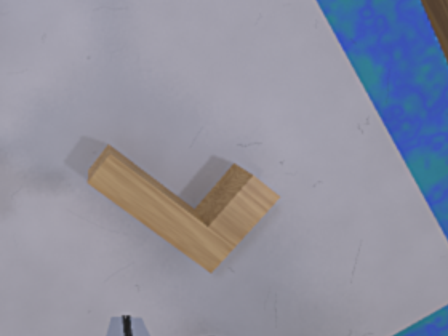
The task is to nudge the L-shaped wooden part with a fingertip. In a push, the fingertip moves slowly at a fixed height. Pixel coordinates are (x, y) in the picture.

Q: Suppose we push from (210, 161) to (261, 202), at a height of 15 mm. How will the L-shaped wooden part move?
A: It slides, and turns clockwise by about 35° (seen from above).

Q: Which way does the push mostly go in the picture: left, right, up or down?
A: right
